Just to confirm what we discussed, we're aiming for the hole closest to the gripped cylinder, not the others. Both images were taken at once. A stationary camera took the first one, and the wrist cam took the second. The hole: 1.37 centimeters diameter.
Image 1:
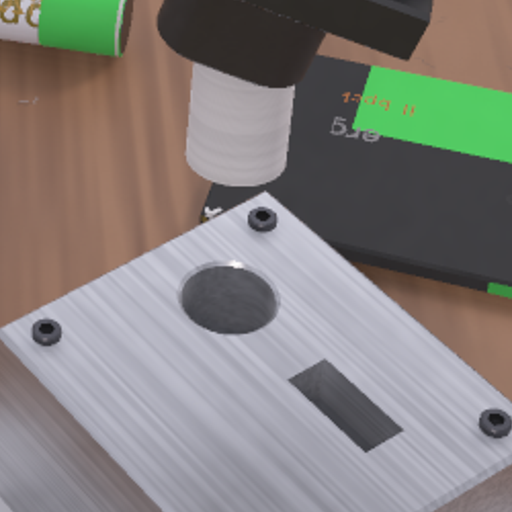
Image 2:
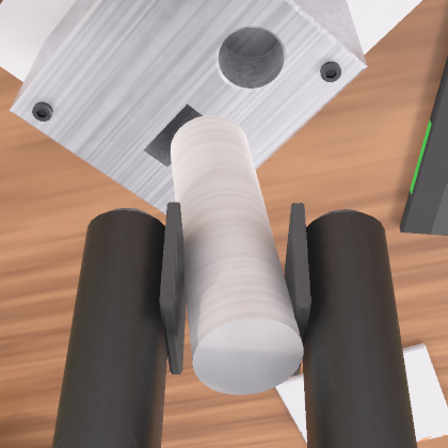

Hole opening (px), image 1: (228,297)
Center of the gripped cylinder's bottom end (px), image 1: (235,157)
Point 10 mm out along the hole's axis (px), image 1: (233,248)
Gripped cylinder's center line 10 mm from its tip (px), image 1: (241,94)
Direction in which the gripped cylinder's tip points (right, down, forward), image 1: [0.03, 0.84, 0.54]
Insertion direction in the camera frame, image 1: [0.06, 0.77, 0.64]
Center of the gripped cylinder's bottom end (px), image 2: (209,149)
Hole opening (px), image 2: (251,59)
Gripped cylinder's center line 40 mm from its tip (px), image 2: (241,320)
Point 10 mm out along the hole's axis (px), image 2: (251,82)
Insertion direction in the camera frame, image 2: [0.02, -0.59, 0.81]
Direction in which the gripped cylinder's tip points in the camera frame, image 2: [-0.12, -0.58, 0.80]
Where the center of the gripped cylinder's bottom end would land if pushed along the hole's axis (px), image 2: (214,59)
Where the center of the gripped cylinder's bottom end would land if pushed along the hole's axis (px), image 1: (219,334)

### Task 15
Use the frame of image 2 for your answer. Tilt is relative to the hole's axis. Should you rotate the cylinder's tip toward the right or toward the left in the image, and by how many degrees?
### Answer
Toward the right, 8°

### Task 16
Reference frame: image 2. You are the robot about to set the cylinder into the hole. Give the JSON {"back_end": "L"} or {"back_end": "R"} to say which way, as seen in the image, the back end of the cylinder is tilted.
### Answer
{"back_end": "R"}
